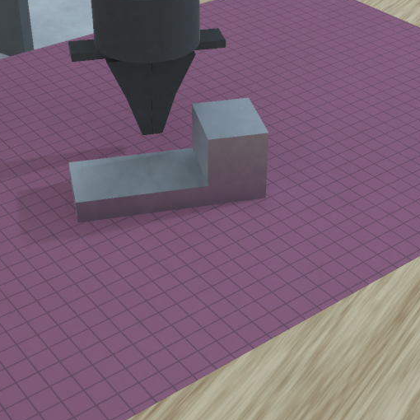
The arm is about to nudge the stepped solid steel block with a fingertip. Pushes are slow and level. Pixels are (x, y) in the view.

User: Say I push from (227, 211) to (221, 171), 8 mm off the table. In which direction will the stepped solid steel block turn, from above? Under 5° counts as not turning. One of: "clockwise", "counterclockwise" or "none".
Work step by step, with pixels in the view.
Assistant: In the view, it goes mostly up.
The center of mass is at (192, 163). Projected to the push's height, it's at (192, 175).
The push's line passes right of the center of mass.
Pushing up, right of the center of mass, turns it counterclockwise.
Answer: counterclockwise
